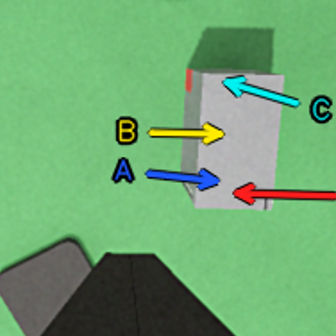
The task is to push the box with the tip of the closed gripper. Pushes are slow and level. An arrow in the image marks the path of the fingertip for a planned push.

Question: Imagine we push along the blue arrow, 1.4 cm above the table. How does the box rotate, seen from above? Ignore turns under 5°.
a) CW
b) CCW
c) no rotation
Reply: b
